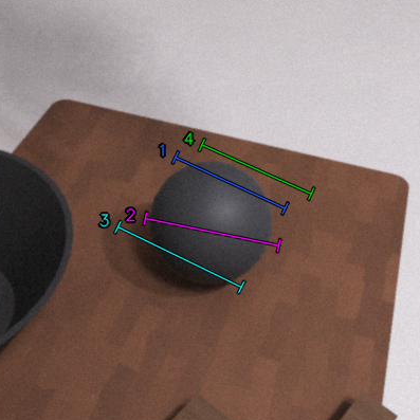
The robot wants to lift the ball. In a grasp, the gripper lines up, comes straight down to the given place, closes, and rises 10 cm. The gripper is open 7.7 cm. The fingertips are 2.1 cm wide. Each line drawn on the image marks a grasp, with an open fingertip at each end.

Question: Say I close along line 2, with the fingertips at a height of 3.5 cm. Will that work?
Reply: Yes
